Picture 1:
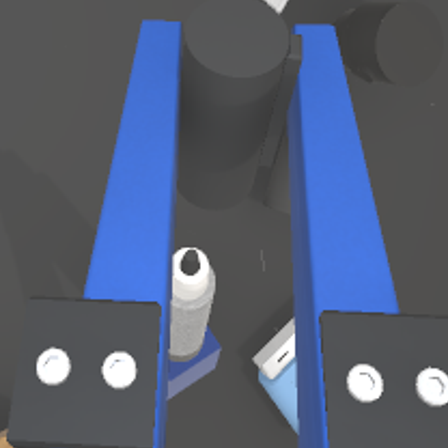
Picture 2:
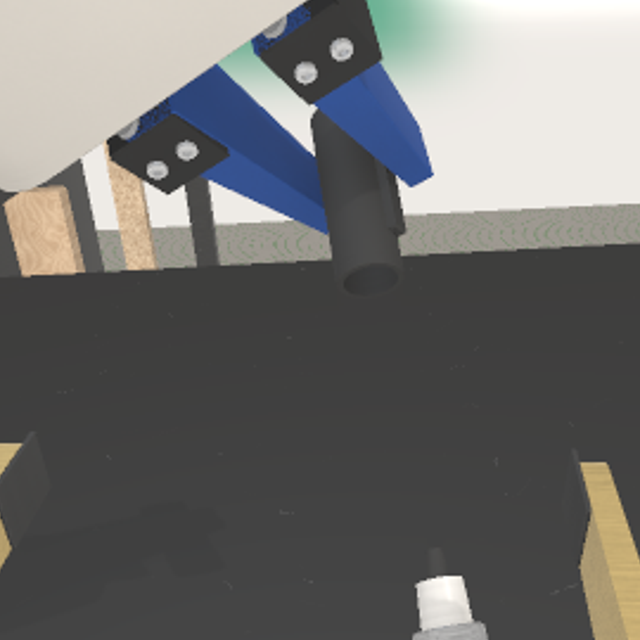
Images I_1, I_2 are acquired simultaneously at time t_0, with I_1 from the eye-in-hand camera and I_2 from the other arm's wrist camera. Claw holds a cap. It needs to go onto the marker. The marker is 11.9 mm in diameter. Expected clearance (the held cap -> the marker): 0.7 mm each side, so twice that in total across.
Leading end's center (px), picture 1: (213, 173)
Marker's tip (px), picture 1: (191, 255)
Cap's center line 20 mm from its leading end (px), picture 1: (222, 120)
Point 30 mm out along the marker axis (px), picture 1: (199, 206)
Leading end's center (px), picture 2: (370, 281)
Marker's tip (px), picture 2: (433, 549)
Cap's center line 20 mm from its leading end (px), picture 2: (358, 208)
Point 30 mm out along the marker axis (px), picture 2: (411, 428)
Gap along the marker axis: 65.0 mm
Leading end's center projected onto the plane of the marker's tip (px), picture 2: (417, 544)
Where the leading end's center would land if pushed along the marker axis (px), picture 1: (192, 290)
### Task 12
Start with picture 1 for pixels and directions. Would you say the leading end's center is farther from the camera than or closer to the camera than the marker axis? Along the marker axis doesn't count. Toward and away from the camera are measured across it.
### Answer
Closer
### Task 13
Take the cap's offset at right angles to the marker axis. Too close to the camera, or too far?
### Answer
Too close.
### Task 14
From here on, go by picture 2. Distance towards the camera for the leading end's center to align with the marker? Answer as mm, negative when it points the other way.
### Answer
-9.2
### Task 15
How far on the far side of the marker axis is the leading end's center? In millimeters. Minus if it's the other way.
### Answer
-9.2
